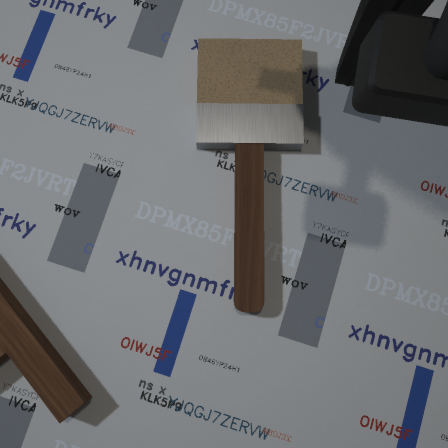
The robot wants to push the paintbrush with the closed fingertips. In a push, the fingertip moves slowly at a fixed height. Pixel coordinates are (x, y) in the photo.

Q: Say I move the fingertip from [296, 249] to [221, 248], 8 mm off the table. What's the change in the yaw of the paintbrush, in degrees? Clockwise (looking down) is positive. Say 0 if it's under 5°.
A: 19
